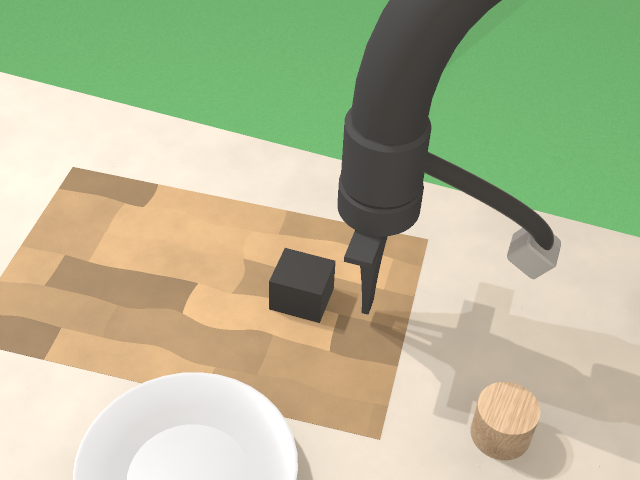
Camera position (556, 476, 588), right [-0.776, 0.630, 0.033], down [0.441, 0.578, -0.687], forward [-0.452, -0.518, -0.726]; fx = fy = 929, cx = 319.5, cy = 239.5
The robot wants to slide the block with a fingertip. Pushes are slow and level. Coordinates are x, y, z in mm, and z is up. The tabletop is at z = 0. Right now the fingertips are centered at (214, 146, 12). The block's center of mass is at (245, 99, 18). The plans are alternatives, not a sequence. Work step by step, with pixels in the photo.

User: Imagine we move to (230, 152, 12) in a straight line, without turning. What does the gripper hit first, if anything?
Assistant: Path of the gripper's tip: (367, 307) to (357, 321)
Height above the table: 12 mm to 12 mm
Nothing is in the way.
Answer: Nothing

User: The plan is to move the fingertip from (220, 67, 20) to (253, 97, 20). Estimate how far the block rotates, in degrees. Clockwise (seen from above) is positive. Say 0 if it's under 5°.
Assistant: Center of mass: (302, 285)
Path: (301, 246) to (292, 286)
Looking along the push, its line passes 7 mm right of the center of mass.
Pushing on the right turns it counterclockwise.
Answer: -40

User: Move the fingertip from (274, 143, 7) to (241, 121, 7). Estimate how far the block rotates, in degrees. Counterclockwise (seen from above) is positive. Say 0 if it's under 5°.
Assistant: Center of mass: (302, 285)
Path: (306, 345) to (322, 307)
Looking along the push, its line passes 20 mm right of the center of mass.
Pushing on the right turns it counterclockwise.
Answer: 32

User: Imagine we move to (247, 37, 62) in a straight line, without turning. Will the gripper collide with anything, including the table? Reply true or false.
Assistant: Path of the gripper's tip: (367, 307) to (253, 204)
Height above the table: 12 mm to 62 mm
After 36 mm, a finger hits the block at (329, 274).
Answer: true

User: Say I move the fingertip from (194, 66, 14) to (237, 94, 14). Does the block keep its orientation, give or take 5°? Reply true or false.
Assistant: Center of mass: (302, 285)
Path: (324, 236) to (305, 280)
The line of the push goes through the center of mass.
That leaves almost no lever to turn it.
Answer: true
